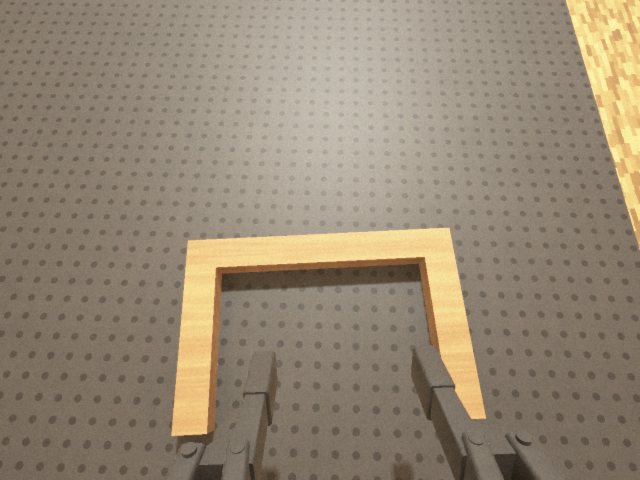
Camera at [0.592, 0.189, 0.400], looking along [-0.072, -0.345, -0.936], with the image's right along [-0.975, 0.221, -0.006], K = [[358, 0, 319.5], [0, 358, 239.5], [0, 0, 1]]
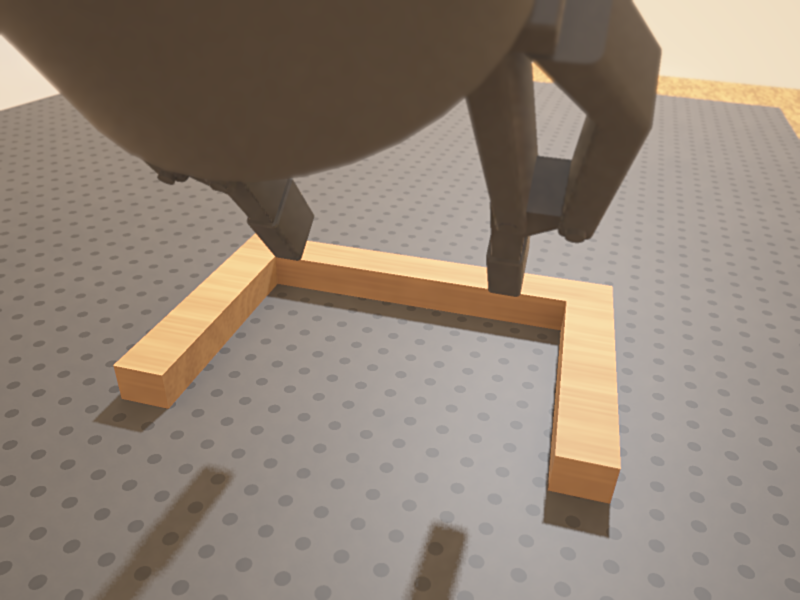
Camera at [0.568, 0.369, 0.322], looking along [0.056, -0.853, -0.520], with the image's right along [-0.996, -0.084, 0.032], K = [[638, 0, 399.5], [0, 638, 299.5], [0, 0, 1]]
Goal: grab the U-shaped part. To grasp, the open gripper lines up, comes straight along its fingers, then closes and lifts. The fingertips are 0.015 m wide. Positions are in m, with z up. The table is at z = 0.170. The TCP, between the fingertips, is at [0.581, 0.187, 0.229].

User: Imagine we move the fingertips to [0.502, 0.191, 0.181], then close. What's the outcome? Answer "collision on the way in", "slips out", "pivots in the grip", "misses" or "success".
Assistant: success

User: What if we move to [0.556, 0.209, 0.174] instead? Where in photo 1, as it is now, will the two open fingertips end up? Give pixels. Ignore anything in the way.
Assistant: [338, 398] and [444, 394]
